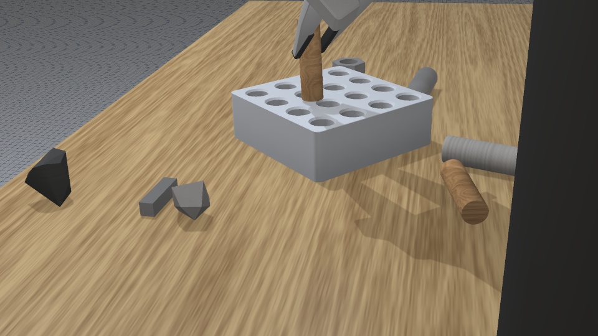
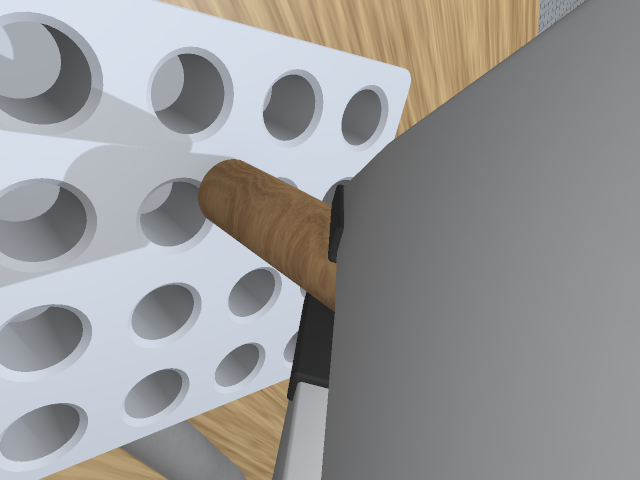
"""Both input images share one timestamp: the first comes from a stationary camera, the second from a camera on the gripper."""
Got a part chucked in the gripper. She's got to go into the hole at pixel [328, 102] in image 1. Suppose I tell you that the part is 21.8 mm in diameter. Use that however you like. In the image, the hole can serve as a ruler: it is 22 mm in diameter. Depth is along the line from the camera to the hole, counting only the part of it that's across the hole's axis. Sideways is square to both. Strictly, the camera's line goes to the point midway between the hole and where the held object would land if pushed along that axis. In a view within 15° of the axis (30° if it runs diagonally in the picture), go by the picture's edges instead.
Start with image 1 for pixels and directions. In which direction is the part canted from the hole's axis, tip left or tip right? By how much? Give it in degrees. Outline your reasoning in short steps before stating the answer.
Tip at [312, 97]
50 mm back along its center line: [309, 49]
If it were straight, that would be at [311, 48]
The difference has a component of 1.8 px left
At about 1.04 px/mm, that's 1.8 / 1.04 = 1.7 mm
Its tail end leans asin(1.7 / 50) = 2° that way, so its tip points right
=> right, 2 degrees
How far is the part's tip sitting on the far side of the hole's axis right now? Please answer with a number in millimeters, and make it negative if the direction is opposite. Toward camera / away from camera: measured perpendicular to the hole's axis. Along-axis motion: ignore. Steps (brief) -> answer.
Image 1: tip at [312, 97], hole at [328, 102]
Image 2: tip at [229, 192], hole at [178, 217]
Let g be the gap along the axis, d the offset away from image 1's camera, and s the offset to the right in image 1
s ≈ -16.1 mm
In image 1 it looks 5.1 mm out along the axis: 0.94 g + 0.33 d = 5.1
In image 2 it looks 5.8 mm out along the axis: 0.58 g + 0.81 d + 0.06 s = 5.8
Solving: g = 3.3 mm, d = 6.0 mm
=> 6.0
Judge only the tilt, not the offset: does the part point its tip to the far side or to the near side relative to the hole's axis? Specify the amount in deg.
far side, 2 degrees
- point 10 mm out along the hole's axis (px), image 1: [328, 93]
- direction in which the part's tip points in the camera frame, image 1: [0.06, 0.89, 0.44]
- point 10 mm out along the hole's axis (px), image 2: [193, 231]
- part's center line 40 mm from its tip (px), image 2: [310, 242]
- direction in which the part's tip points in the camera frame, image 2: [-0.66, -0.39, 0.64]
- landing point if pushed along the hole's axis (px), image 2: [224, 188]
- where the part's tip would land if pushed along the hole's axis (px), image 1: [312, 101]
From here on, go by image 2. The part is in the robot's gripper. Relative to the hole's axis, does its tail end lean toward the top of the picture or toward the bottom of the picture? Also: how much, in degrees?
up, 2 degrees
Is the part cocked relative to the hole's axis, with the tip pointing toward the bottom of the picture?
yes
